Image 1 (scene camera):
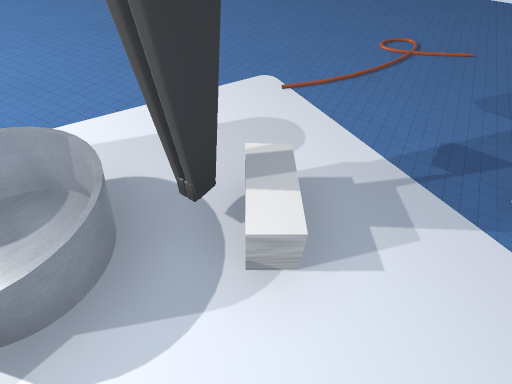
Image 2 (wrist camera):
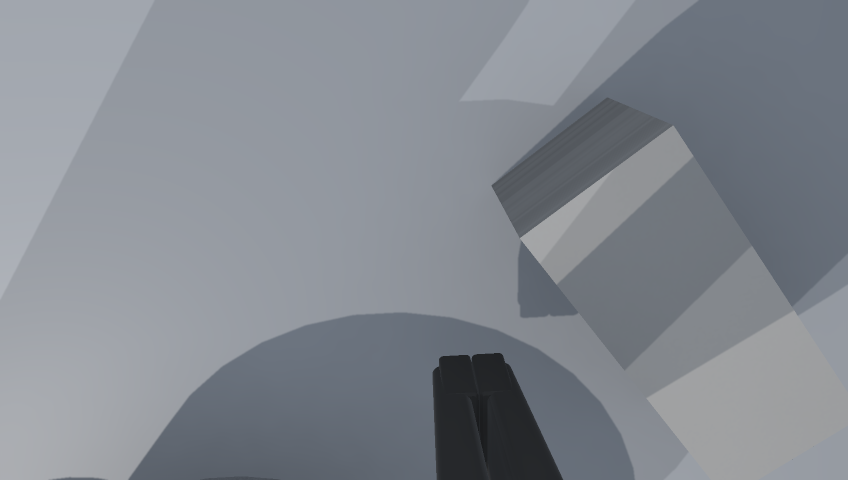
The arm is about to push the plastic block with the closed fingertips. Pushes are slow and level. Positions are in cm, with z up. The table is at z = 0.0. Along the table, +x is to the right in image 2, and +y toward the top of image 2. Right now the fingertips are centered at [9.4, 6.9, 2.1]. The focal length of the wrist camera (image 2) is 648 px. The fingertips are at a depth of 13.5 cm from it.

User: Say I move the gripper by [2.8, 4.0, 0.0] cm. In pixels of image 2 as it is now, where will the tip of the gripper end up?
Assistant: [622, 210]

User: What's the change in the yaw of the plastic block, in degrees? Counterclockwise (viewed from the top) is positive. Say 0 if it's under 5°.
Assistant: -38
